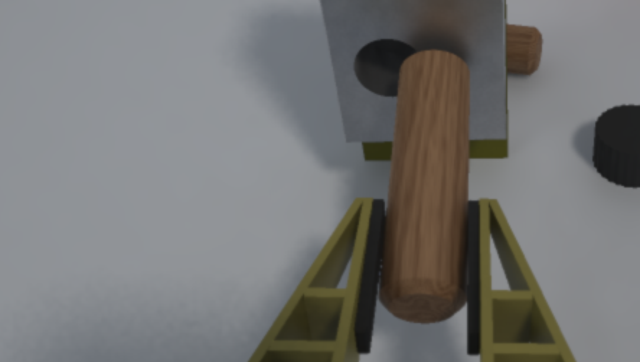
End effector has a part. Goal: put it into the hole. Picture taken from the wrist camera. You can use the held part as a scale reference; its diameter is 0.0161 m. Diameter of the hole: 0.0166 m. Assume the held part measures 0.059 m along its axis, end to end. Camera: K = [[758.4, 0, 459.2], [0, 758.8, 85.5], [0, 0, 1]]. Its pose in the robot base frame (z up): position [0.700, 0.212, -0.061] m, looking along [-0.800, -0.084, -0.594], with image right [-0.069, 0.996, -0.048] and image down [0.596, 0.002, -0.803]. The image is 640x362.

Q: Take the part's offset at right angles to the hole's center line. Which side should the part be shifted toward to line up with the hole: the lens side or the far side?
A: the far side
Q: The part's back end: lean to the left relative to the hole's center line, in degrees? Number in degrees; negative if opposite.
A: -2
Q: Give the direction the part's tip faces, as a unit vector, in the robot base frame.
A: [-0.98, -0.04, 0.21]
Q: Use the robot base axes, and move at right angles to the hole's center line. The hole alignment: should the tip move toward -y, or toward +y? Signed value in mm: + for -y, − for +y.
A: 10.8
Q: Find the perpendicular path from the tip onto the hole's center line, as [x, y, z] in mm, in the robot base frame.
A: [0.5, -10.8, -0.8]
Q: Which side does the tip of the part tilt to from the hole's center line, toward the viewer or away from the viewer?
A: toward
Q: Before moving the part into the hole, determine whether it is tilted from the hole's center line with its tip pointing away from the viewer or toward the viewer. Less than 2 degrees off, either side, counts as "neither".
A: toward
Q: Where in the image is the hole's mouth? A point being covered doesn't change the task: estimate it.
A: (389, 68)
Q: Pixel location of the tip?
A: (435, 68)
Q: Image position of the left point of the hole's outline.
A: (353, 64)
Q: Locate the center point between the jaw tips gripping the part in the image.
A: (426, 210)
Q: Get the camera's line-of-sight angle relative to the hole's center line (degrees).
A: 36
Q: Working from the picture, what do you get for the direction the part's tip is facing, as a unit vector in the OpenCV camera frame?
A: [0.02, -0.75, 0.66]
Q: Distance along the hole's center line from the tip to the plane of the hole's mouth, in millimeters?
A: 1.4 mm
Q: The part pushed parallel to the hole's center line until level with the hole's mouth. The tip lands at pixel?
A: (435, 64)
